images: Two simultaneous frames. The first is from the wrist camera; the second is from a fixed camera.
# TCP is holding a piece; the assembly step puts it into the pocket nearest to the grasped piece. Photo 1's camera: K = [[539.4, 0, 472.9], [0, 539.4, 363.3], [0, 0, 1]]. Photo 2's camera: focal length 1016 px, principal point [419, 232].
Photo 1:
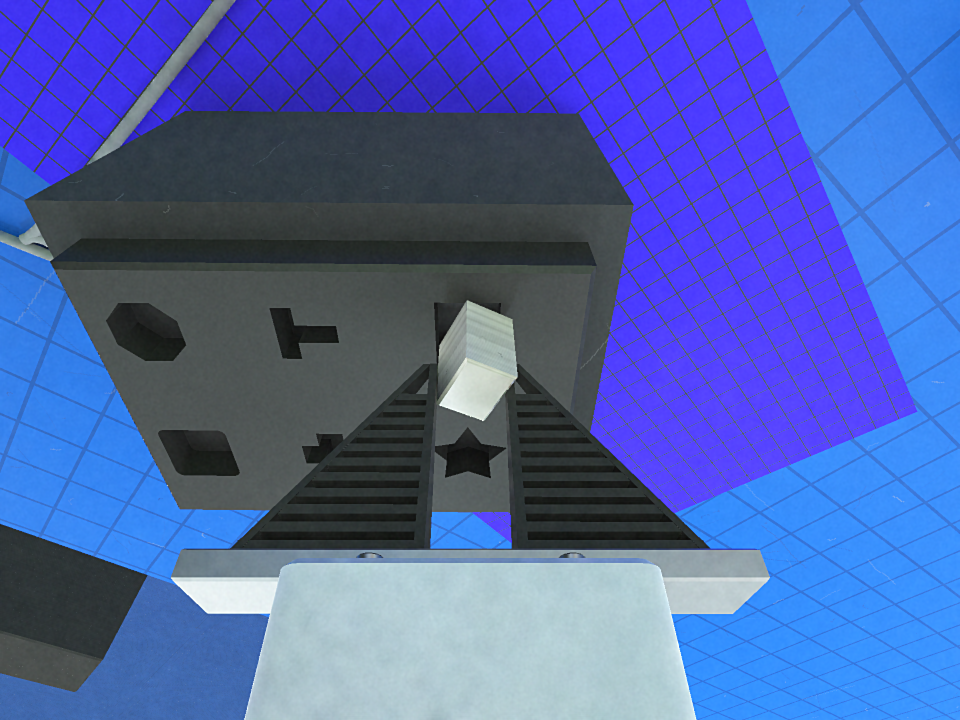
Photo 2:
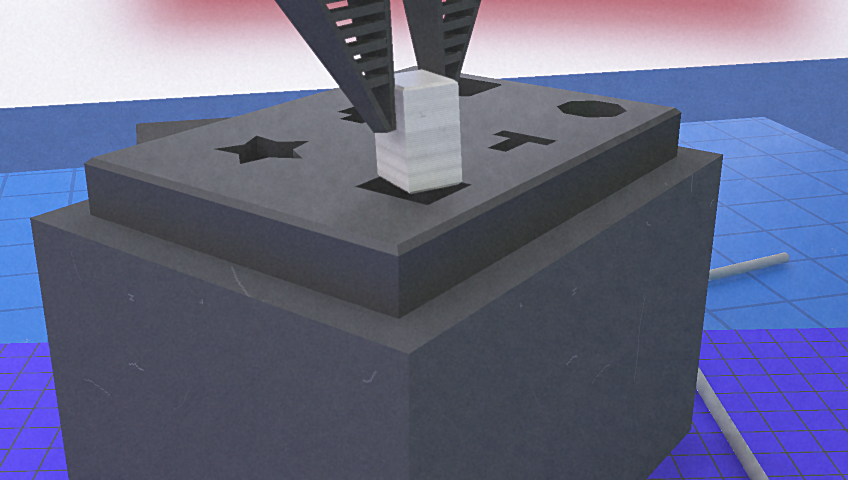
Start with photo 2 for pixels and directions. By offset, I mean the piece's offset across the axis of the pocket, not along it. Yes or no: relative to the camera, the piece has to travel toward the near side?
No
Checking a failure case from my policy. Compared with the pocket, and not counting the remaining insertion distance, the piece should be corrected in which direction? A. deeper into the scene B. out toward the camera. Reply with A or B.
A
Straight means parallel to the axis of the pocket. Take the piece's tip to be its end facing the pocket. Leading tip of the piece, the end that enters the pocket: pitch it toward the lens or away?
Away
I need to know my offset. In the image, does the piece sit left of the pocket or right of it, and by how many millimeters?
Right of it, 1 mm
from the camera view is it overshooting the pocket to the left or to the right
to the right
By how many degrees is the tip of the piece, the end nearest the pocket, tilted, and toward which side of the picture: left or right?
3.3° to the right
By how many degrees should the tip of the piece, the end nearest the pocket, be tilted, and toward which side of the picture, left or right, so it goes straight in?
3.3° to the left
